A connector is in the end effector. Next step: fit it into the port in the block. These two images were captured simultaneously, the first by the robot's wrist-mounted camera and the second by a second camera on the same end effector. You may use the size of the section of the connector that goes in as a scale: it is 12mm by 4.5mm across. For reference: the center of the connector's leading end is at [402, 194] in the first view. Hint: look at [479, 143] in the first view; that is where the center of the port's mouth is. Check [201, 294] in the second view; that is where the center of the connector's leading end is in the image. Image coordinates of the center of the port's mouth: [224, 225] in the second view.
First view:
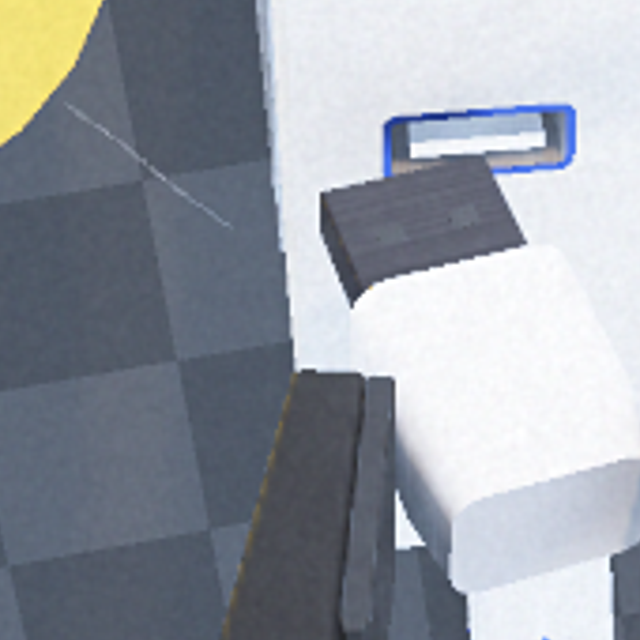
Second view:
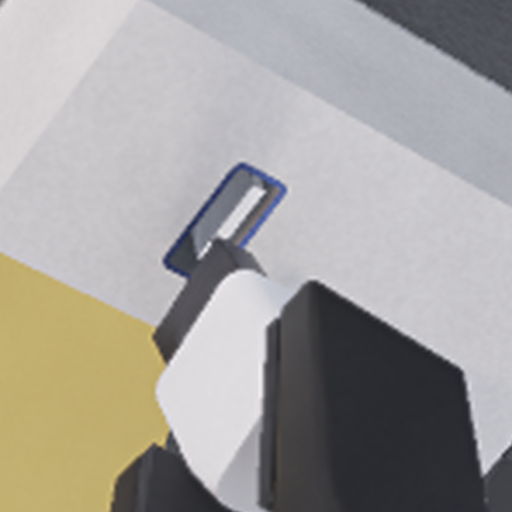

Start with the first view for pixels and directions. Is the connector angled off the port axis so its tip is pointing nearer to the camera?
yes

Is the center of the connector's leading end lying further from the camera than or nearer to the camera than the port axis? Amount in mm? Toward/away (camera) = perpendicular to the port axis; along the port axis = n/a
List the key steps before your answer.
The first view: tip at [402, 194], port at [479, 143]
The second view: tip at [201, 294], port at [224, 225]
Let g be the gap along the axis, d the offset away from the first view's camera, and s the offset to the right in the first view
s ≈ -5.9 mm
In the first view it looks 2.5 mm out along the axis: 0.68 g + 0.73 d + 0.02 s = 2.5
In the second view it looks -3.7 mm across the axis (right is positive): 0.77 d + 0.64 s = -3.7
Solving: g = 3.7 mm, d = 0.1 mm
So: further, 0.1 mm

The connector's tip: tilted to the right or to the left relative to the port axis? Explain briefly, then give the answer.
Tip at [402, 194]
30 mm back along its center line: [551, 520]
If it were straight, that would be at [452, 536]
The difference has a component of 100.3 px to the right
At about 16.6 px/mm, that's 100.3 / 16.6 = 6.0 mm
Its rear end leans asin(6.0 / 30) = 12° that way, so its tip points to the left
So: left

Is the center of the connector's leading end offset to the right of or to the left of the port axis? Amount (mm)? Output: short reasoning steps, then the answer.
Tip at [402, 194], port at [479, 143]
Gap along the axis ≈ 3.7 mm
Pushed straight in, it lands at [396, 158]
Its miss has a component of 83.8 px to the left
Scale that way ≈ 14.09 px/mm
Offset = 83.8 / 14.09 = 5.9 mm
So: left, 5.9 mm
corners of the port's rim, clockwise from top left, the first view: [390, 123], [567, 109], [565, 162], [391, 176]
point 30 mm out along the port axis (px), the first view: [540, 470]
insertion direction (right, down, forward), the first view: [-0.15, -0.59, 0.80]
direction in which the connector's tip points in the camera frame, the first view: [-0.35, -0.57, 0.74]
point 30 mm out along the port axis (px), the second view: [273, 422]
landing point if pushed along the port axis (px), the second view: [197, 273]

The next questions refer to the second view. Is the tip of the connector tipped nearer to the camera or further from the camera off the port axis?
further

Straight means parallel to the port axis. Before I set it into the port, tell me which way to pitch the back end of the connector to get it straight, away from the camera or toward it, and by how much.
Away from the camera by 8°
